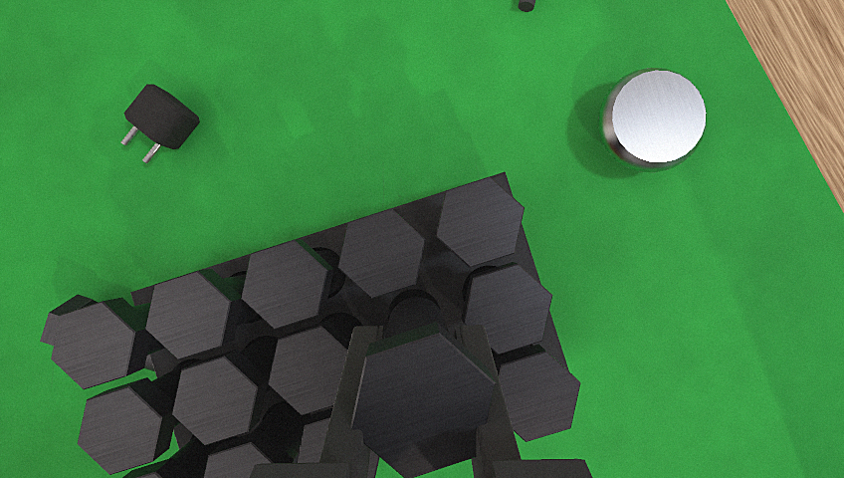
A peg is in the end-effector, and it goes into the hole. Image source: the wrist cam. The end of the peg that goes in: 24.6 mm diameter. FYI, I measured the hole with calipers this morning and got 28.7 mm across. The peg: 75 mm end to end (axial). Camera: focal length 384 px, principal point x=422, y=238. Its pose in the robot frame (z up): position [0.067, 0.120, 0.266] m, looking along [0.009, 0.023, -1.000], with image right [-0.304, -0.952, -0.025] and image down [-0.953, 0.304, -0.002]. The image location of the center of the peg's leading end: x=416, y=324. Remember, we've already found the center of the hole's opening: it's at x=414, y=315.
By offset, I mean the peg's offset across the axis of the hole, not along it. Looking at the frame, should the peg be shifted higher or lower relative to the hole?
Lower
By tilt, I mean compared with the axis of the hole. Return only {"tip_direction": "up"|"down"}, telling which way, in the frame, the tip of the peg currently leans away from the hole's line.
{"tip_direction": "up"}
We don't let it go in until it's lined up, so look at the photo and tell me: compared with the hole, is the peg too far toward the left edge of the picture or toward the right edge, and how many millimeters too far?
Toward the right edge, 2.6 mm
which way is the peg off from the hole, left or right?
right
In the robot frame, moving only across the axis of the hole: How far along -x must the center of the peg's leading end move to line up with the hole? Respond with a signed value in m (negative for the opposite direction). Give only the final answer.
0.0025
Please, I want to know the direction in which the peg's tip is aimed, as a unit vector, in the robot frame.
[0.07, 0.04, -1.00]
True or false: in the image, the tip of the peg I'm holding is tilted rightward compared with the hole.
False
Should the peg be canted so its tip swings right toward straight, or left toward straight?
Right
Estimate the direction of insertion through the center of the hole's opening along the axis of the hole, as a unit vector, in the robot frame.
[0.00, 0.00, -1.00]
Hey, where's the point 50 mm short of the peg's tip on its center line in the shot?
x=419, y=368
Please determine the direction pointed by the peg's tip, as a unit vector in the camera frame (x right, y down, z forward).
[-0.04, -0.05, 1.00]
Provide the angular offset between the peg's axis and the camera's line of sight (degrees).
15°
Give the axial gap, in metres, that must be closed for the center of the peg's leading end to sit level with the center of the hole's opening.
Can't tell exactly from nearly end-on: probably 0.0180 to 0.0400 m. A side view would help.
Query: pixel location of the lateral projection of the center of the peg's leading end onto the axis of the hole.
x=410, y=332
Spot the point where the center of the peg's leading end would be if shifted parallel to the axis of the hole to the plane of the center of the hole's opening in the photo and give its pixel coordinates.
x=419, y=309
